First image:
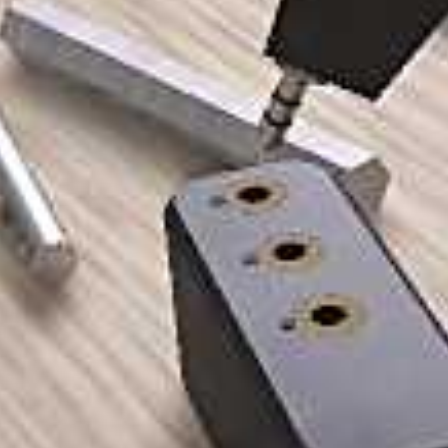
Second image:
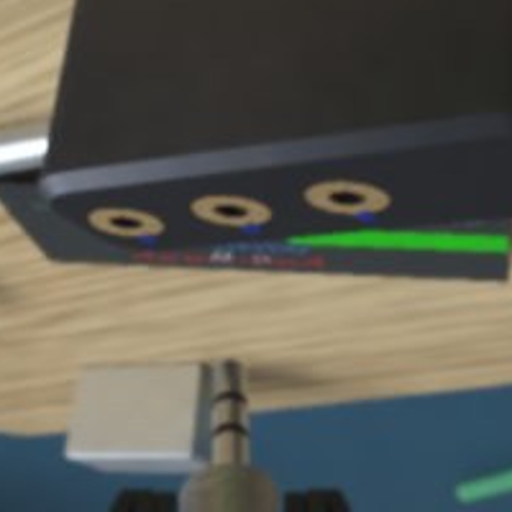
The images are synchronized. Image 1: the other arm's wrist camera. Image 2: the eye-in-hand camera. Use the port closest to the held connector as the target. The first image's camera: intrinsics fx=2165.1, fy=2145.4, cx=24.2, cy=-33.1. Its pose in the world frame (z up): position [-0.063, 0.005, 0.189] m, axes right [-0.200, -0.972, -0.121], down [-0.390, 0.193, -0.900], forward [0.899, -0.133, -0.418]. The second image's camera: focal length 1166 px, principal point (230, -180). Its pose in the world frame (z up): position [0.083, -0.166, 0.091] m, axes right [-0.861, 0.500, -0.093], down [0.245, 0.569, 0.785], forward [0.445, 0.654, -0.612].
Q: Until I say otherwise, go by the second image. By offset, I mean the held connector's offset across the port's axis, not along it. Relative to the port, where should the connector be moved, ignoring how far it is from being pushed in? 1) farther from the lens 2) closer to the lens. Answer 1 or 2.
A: 2

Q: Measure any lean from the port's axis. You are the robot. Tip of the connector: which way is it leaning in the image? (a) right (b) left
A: b

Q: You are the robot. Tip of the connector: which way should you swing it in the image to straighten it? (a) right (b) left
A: a

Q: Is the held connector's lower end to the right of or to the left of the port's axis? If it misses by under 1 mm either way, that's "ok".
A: Right

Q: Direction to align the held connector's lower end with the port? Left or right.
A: Left

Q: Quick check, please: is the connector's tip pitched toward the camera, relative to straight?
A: No
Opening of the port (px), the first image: (289, 252)
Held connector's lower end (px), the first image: (265, 143)
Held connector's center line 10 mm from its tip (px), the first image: (294, 82)
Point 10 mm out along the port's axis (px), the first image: (283, 181)
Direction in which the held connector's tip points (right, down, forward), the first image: [-0.27, 0.76, 0.59]
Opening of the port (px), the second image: (231, 210)
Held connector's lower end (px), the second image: (230, 366)
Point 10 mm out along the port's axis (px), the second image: (222, 302)
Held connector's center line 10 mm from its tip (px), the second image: (230, 455)
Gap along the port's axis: 16 mm
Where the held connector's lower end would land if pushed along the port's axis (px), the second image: (243, 216)
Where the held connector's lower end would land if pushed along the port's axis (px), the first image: (275, 257)
